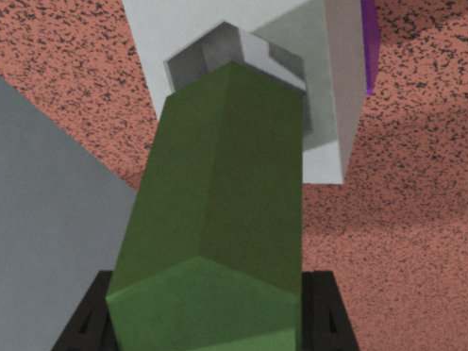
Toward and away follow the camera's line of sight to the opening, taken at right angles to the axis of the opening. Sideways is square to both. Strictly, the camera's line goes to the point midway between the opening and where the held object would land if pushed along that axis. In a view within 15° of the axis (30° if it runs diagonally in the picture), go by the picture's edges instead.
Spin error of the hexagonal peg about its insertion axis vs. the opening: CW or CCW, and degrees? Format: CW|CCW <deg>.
CW 7
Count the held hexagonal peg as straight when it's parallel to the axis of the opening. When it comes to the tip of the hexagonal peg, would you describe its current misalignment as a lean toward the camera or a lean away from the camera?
Away
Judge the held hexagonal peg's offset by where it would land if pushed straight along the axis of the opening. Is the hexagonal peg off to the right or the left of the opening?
It's off to the right.
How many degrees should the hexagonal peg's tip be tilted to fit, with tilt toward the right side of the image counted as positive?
9°
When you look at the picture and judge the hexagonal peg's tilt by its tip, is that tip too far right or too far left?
The tip is too far left.
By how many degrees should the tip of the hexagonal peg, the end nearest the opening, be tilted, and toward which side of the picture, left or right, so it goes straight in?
9° to the right
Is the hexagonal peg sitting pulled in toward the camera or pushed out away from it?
Pushed out away from the camera, 4 mm.
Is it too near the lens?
No
